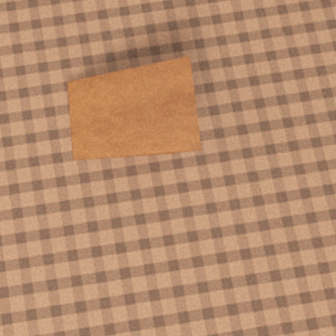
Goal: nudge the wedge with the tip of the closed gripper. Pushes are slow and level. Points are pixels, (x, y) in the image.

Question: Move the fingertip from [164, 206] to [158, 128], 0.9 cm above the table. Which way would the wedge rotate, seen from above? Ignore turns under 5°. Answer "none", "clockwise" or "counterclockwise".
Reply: counterclockwise
